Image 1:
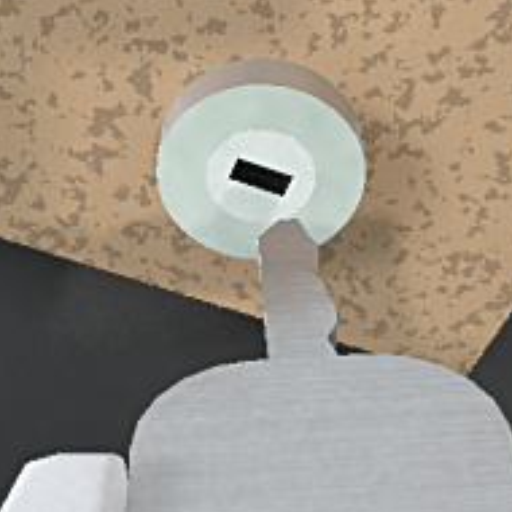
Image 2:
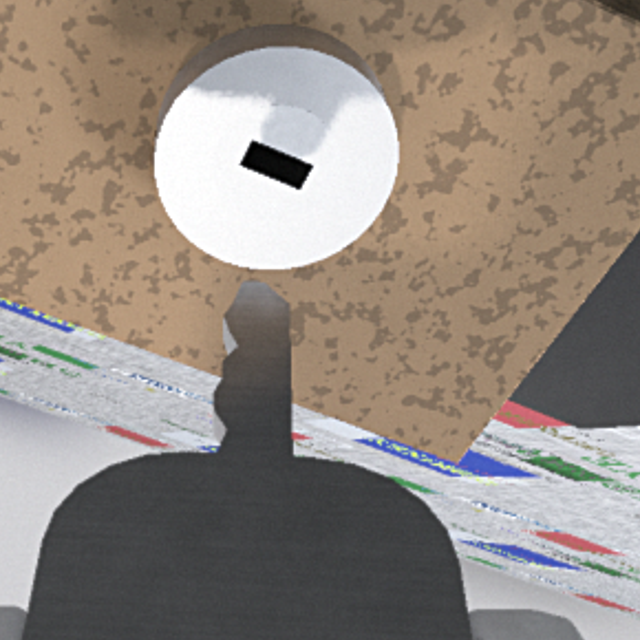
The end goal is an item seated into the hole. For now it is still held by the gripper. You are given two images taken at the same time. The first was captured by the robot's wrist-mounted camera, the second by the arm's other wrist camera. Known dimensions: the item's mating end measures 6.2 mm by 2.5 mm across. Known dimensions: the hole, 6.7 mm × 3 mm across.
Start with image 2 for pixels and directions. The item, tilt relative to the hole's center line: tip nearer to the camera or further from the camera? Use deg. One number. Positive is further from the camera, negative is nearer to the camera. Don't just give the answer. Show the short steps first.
If it were straight, the item would be seen about 32° from end-on
It's seen about 36° from end-on
Its rear end leans 36 - 32 = 4° further from the camera, so its tip points nearer to the camera
Answer: -4

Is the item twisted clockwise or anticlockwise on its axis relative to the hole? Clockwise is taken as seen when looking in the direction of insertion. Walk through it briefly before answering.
Across its tip, its midline runs from (241, 292) to (263, 293)
Matched to the hole, that would run from (243, 289) to (262, 297)
So it's rolled about 24° anticlockwise
Answer: anticlockwise

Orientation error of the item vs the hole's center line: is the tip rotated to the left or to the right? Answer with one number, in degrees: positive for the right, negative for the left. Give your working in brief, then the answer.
Tip at (252, 293)
30 mm back along its center line: (247, 560)
If it were straight, that would be at (276, 538)
The difference has a component of 32.3 px to the left
At about 15.2 px/mm, that's 32.3 / 15.2 = 2.1 mm
Its rear end leans asin(2.1 / 30) = 4° that way, so its tip points to the right
Answer: 4

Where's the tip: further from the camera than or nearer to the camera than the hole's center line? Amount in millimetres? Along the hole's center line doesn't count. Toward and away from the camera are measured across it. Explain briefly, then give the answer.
Image 2: tip at (252, 293), hole at (276, 165)
Image 1: tip at (288, 230), hole at (260, 177)
Let g be the gap along the axis, d the offset away from image 2's camera, and s the offset to the right in image 2
s ≈ -3.6 mm
In image 2 it looks 10.5 mm out along the axis: 0.44 g + 0.9 d + 0.03 s = 10.5
In image 1 it looks 5.1 mm out along the axis: 0.55 g - 0.82 d + 0.17 s = 5.1
Solving: g = 16.2 mm, d = 3.9 mm
Answer: 3.9 mm further
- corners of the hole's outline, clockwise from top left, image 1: (237, 157), (293, 176), (283, 196), (227, 178)
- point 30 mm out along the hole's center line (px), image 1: (259, 363)
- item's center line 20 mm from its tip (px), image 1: (307, 360)
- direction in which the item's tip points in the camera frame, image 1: [-0.04, -0.53, 0.85]
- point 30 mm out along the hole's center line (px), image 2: (304, 343)
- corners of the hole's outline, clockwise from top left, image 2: (251, 138), (314, 165), (300, 190), (238, 165)
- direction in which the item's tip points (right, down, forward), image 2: [0.07, -0.64, 0.76]
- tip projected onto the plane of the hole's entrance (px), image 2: (244, 206)
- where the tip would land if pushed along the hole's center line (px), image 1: (286, 142)

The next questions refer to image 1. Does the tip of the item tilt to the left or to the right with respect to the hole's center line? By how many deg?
3° left

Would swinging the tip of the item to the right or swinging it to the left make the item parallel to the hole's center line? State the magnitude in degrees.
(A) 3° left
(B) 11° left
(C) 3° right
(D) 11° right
C
